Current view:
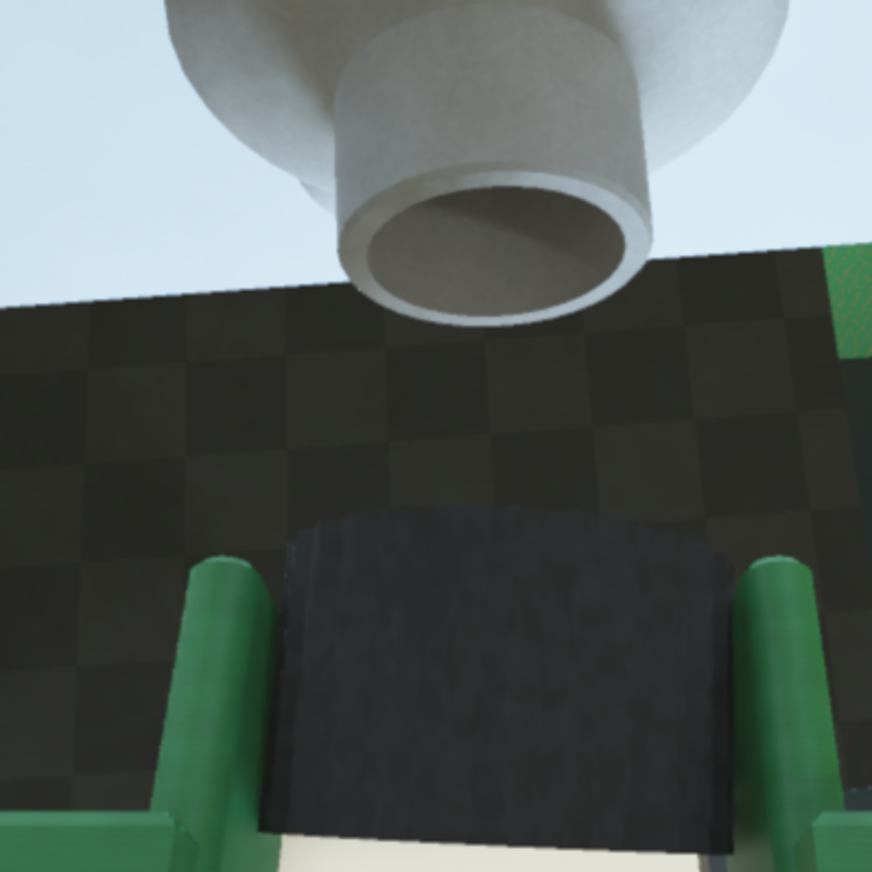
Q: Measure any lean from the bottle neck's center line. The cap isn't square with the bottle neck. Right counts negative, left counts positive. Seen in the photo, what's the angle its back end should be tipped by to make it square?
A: -6°

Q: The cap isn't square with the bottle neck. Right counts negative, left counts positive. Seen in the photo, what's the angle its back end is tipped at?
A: 6°

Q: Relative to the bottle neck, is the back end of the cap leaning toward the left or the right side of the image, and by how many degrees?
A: Toward the left side, 6 degrees

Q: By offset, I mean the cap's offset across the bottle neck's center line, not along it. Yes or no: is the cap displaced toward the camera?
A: Yes
